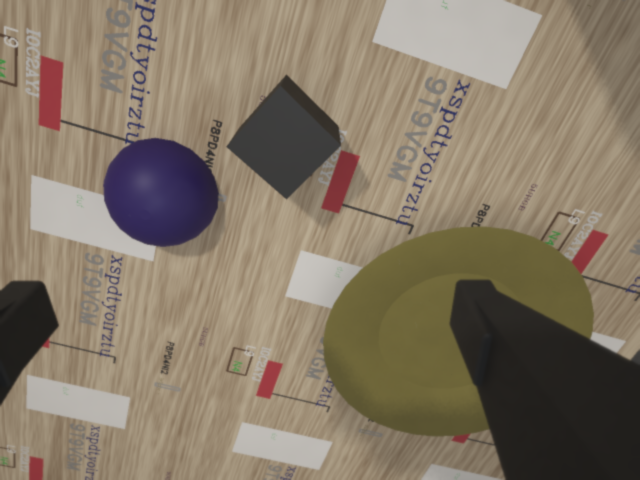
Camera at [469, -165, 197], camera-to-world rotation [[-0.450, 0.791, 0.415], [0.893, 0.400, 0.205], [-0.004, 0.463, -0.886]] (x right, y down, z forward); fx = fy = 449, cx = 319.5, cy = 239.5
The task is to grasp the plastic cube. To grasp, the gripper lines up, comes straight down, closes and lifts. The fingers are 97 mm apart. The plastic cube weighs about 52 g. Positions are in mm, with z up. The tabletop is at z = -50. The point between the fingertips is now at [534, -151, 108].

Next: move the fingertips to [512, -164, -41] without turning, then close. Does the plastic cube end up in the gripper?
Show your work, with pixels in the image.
Open fingertips: [190, 90] and [380, 89]
Their height above the table: 9 mm
Way in: clear.
The fingers overlap it by 30 mm from their tips.
They meet a corner or a slope.
That's too steep for friction to hold.
Answer: No.
